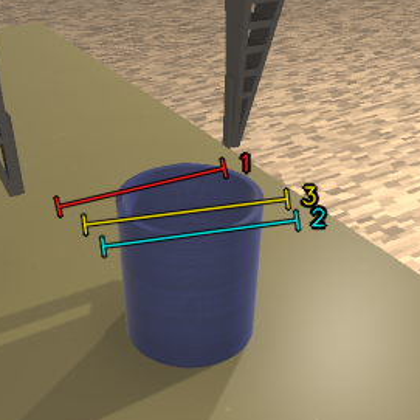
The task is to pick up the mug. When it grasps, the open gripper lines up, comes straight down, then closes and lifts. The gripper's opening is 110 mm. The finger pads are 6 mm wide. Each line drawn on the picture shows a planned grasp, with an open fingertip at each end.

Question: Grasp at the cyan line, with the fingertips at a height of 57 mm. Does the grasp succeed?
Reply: Yes.
